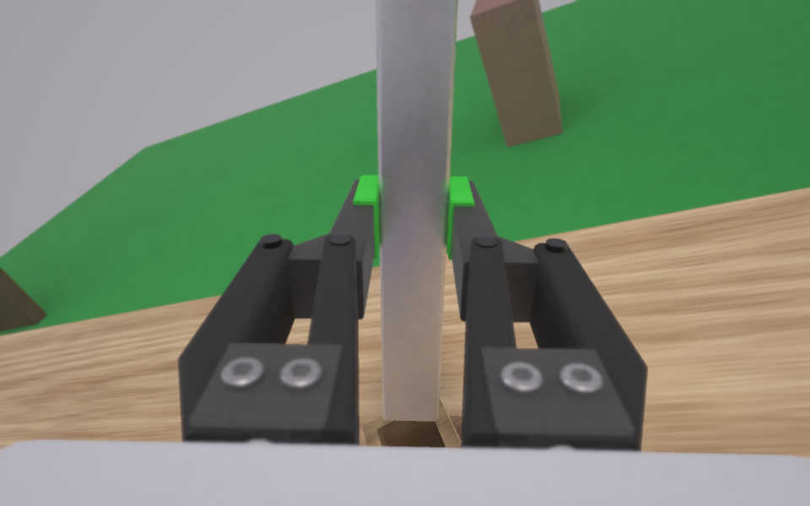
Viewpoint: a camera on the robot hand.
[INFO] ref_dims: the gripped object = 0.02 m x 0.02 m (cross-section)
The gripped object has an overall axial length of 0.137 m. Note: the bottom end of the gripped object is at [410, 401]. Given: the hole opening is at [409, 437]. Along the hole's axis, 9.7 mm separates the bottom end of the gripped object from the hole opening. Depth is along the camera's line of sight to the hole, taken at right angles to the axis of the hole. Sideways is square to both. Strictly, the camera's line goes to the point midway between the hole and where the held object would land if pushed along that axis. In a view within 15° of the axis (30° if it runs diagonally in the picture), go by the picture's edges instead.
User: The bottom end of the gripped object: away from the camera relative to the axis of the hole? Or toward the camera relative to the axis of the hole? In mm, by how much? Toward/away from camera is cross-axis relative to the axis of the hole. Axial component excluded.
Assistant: away, 6 mm

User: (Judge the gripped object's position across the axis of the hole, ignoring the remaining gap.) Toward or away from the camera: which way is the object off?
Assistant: Away from the camera

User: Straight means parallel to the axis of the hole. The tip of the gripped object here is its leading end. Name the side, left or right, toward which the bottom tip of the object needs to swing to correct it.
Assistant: right

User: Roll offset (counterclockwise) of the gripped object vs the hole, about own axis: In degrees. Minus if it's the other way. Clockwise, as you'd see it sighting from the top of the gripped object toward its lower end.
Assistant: -16

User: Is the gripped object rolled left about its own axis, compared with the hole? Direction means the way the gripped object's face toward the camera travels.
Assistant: yes

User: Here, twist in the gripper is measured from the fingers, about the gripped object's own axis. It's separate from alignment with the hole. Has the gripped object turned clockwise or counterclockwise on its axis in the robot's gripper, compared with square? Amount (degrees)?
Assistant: 0°
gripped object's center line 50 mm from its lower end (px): [412, 285]
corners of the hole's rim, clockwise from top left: [376, 429], [427, 403], [445, 446], [390, 475]
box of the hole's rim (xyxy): [376, 403, 445, 475]
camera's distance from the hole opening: 20.4 cm
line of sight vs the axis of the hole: 41°
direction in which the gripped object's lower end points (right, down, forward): [-0.01, 0.89, 0.45]
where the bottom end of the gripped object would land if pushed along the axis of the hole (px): [419, 417]
